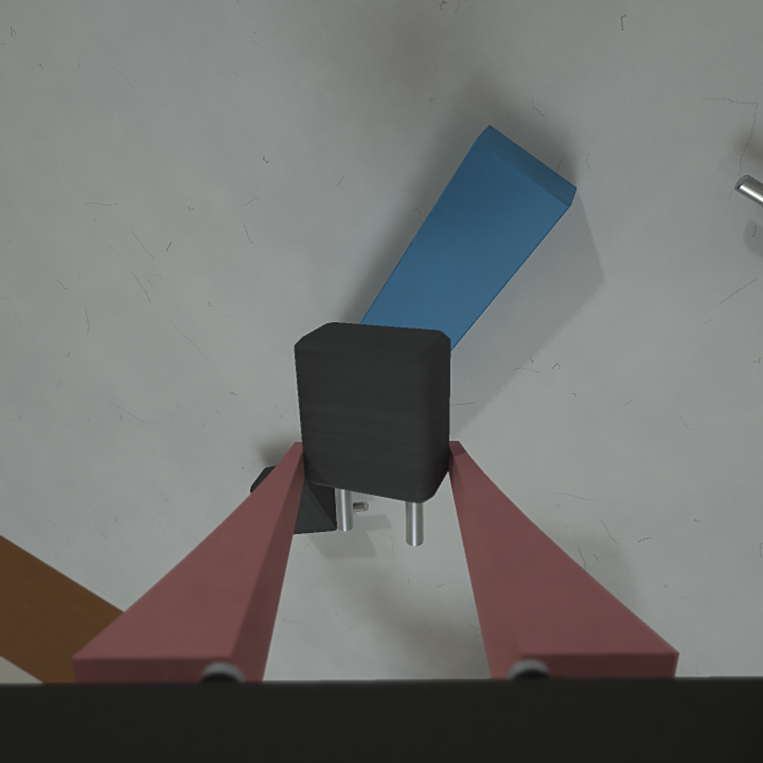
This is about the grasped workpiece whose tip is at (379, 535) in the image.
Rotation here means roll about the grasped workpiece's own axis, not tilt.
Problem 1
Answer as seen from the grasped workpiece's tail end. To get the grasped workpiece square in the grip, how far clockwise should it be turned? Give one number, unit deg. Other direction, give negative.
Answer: -22.0
